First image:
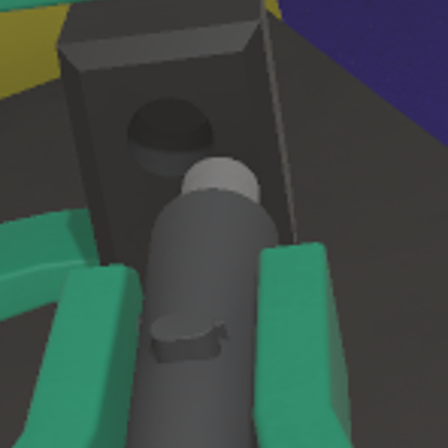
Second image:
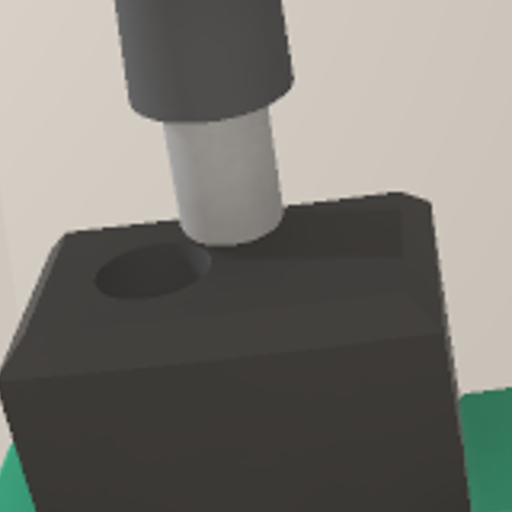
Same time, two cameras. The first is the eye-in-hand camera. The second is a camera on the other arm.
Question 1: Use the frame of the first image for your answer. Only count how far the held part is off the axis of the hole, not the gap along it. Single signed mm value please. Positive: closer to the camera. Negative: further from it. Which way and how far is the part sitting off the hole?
-3.6

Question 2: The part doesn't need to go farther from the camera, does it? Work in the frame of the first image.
No, it doesn't.

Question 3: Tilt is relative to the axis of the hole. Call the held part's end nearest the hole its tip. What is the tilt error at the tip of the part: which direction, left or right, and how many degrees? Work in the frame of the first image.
Right, 2°

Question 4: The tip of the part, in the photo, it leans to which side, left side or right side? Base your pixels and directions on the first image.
right

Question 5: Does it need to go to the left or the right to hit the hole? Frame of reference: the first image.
left

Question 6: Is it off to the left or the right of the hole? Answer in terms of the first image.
right

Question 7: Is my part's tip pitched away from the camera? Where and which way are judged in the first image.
No.
